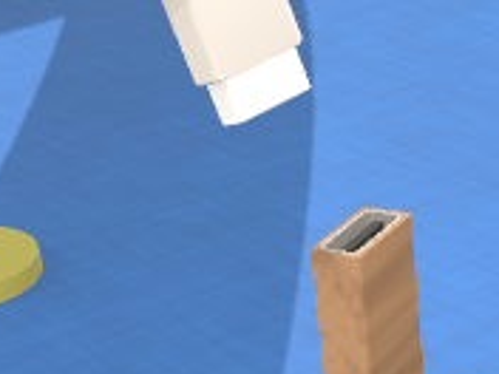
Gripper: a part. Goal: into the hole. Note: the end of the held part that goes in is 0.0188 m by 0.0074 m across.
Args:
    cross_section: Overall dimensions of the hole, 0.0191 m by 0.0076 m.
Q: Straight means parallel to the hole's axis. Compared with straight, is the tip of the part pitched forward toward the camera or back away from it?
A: The tip is pitched forward toward the camera.

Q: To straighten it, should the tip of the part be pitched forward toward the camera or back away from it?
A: The tip should be pitched back away from the camera.

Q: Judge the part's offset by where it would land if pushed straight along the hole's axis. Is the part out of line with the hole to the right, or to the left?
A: left

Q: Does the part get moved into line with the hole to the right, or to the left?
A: right

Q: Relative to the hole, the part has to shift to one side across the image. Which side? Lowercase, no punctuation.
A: right

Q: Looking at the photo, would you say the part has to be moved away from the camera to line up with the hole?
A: No

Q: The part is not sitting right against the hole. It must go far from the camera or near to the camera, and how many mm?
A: Near to the camera, by 8.0 mm.

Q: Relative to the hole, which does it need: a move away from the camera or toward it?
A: toward

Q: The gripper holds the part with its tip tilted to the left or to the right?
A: The tip is tilted to the right.

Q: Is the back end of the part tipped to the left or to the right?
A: left
